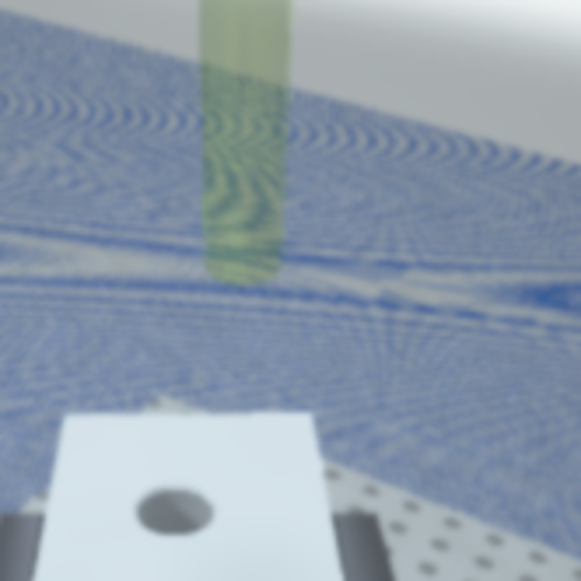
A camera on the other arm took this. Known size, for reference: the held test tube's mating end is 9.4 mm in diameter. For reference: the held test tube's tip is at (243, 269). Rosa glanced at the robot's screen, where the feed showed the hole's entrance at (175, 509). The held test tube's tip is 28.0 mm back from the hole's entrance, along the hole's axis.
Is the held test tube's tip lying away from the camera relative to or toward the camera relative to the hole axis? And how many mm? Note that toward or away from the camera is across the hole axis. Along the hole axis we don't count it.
Away, 11.5 mm

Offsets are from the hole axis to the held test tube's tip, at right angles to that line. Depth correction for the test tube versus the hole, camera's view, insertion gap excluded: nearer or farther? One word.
nearer

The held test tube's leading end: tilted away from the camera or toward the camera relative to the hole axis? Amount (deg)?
Away, 2.3 deg

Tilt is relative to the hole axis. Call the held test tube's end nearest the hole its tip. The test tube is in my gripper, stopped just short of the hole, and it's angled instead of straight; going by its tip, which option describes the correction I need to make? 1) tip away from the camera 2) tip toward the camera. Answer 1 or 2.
2

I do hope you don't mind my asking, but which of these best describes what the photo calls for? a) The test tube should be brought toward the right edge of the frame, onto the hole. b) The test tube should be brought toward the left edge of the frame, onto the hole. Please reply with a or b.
b

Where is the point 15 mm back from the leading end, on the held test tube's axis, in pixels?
(244, 144)

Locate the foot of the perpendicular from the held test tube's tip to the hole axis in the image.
(173, 311)

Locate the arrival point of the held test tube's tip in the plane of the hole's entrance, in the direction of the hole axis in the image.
(236, 460)

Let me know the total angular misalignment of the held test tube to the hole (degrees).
2.6 deg
